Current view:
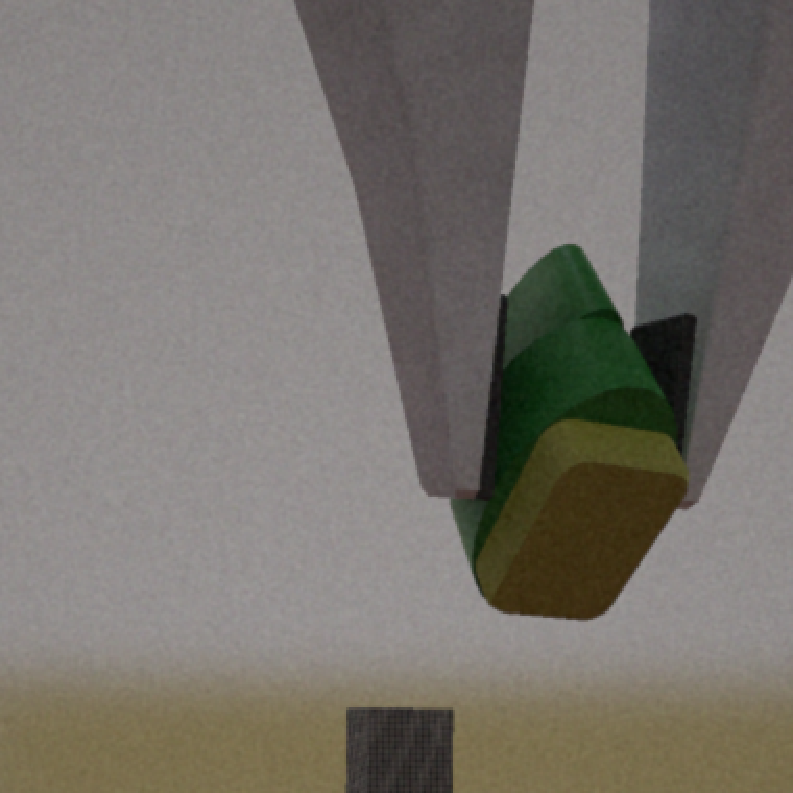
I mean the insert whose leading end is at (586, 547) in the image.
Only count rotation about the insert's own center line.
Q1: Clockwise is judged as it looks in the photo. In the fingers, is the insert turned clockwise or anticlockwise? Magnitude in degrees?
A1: Clockwise, 5°

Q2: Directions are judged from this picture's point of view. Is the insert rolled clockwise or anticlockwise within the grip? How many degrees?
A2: Clockwise, 5°
